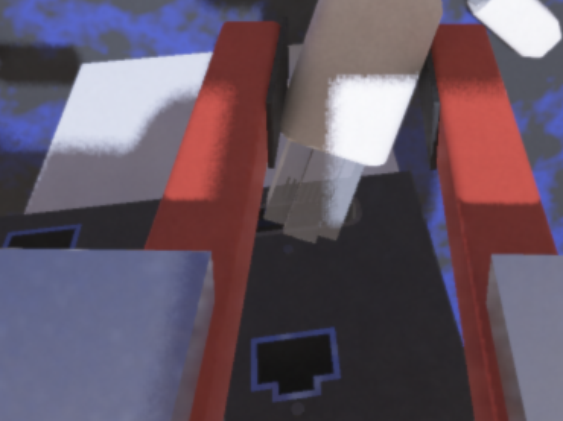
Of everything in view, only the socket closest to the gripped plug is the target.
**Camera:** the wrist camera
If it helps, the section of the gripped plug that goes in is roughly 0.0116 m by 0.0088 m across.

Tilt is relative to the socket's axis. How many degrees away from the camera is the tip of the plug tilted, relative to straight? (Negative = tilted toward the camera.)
-8.0°

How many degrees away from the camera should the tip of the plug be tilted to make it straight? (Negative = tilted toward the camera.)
8.0°

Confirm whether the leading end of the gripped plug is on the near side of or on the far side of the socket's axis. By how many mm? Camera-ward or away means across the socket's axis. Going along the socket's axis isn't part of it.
far side, 3.9 mm

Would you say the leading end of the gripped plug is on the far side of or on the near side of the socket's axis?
far side

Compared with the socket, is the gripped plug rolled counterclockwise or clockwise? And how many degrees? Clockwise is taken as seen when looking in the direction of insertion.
clockwise, 8.6 degrees
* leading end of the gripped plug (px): [300, 217]
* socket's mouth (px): [294, 358]
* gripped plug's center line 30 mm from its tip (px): [364, 45]
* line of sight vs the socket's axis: 37.6 degrees
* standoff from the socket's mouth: 25.4 mm
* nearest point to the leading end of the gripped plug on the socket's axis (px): [285, 238]
